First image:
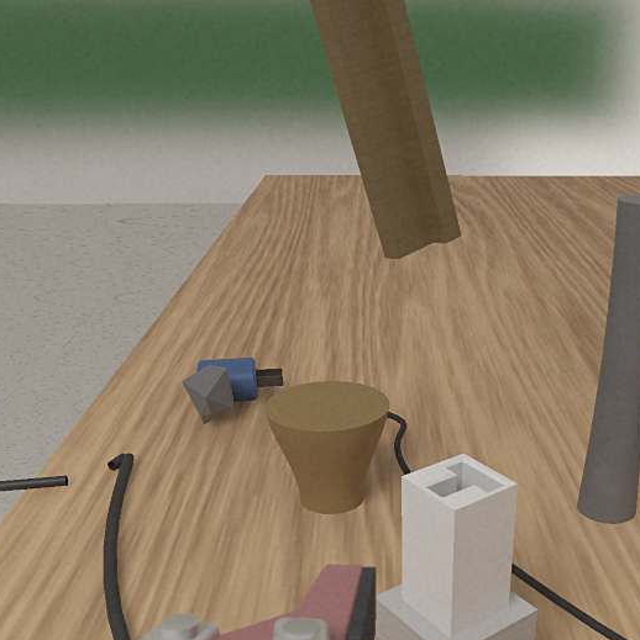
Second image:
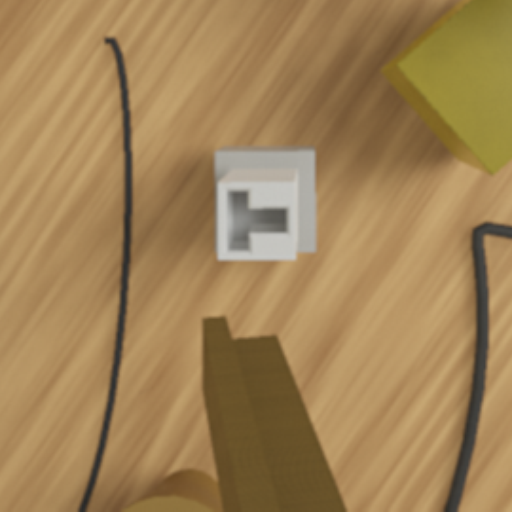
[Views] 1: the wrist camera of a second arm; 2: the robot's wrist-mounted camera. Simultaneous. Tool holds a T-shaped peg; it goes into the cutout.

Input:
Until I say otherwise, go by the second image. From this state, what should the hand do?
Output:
Swing the T-shaped peg's rear end 12.7° left and 9.0° up in the image, pivoting on its tip. Move the T-shaped peg 0.5 mm left and 21.1 mm up in the image. Then guide it straight in.
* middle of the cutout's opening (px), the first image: x=459, y=480
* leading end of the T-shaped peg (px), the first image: x=417, y=246
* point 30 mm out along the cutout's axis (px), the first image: x=462, y=389
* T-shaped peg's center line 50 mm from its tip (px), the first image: x=365, y=56
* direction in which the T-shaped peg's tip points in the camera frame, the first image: [0.26, 0.84, 0.47]
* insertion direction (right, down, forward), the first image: [-0.01, 0.88, 0.48]
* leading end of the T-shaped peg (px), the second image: x=239, y=350
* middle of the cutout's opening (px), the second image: x=256, y=221
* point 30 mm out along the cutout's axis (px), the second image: x=249, y=237
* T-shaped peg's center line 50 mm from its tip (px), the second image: x=275, y=476
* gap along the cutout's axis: 67.1 mm
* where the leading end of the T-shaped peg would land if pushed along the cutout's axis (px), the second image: x=258, y=285
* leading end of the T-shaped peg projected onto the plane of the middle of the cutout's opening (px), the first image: x=416, y=455
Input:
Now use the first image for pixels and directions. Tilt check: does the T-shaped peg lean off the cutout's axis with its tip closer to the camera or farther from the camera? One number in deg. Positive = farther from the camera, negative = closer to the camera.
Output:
1.2
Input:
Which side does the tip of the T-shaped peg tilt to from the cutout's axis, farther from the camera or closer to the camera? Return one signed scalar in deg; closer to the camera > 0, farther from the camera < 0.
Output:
-1.2
